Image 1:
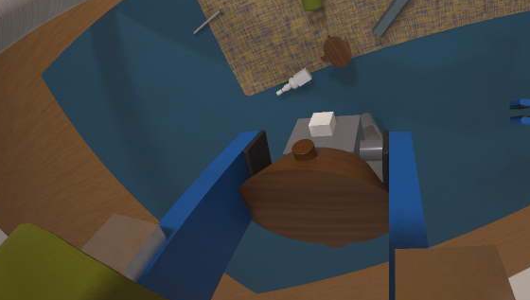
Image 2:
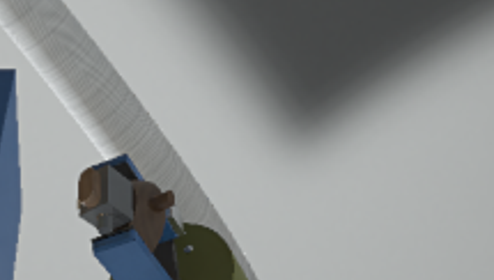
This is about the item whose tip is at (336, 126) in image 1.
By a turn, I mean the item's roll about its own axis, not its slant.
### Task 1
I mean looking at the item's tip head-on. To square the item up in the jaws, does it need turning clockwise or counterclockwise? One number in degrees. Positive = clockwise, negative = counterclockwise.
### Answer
-5
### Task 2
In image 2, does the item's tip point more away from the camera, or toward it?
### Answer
toward
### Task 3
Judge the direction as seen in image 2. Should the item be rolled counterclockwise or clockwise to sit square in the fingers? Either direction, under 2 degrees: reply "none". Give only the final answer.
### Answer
counterclockwise
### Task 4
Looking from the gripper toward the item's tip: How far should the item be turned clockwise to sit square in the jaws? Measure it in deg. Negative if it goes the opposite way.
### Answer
5
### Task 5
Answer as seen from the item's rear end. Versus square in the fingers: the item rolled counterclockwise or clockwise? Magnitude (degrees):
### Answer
5 degrees counterclockwise
